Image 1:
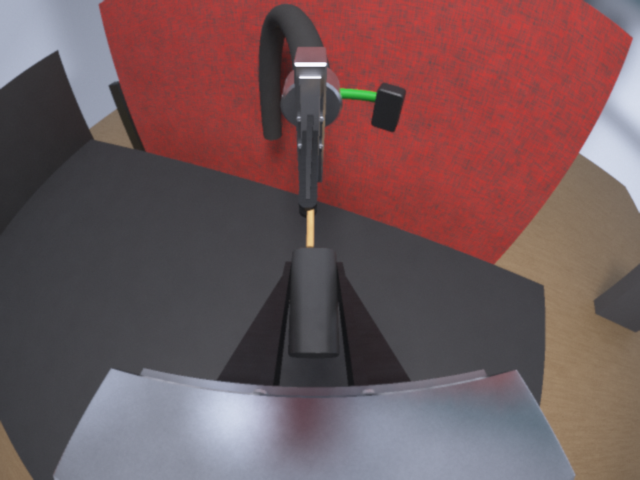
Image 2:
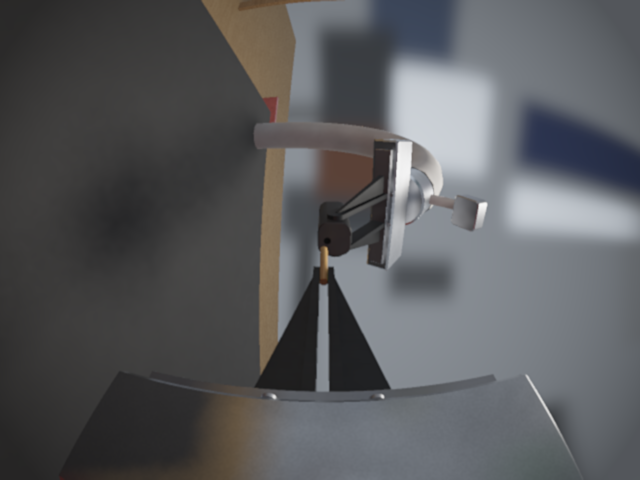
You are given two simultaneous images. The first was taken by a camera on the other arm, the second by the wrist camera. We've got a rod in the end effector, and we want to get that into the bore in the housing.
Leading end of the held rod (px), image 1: [310, 247]
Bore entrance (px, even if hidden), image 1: [312, 261]
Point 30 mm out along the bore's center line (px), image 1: [312, 223]
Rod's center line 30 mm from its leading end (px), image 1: [310, 212]
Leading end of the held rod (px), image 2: [323, 249]
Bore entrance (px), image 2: [327, 241]
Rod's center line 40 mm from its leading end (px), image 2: [323, 277]
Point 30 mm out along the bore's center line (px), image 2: [327, 258]
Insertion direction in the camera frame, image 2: [0.02, -0.40, 0.92]
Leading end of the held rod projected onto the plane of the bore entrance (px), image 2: [323, 242]
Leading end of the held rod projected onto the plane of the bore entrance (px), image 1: [309, 262]
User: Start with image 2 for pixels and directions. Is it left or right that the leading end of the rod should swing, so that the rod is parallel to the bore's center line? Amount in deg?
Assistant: Right, 0.2°
